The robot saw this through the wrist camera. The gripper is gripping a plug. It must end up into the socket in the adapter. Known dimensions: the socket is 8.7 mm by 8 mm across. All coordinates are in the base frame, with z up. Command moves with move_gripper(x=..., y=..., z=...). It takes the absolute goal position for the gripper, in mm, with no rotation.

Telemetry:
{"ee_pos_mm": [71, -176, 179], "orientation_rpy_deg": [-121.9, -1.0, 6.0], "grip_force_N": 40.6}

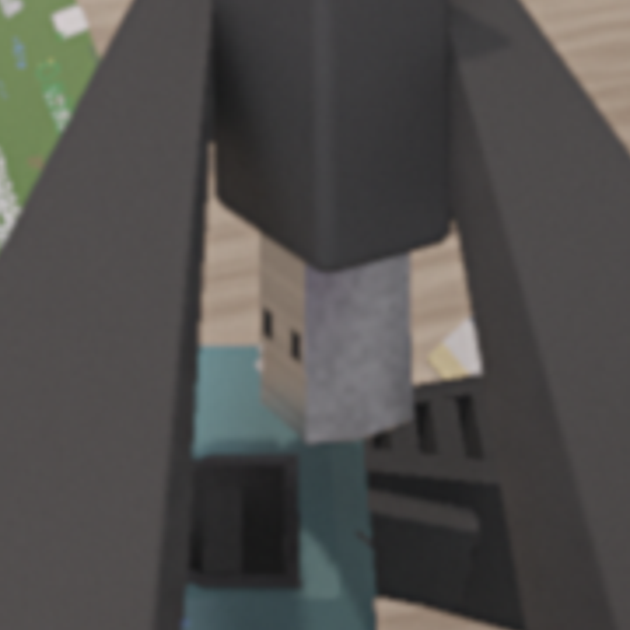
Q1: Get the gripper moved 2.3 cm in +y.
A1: move_gripper(x=71, y=-153, z=179)
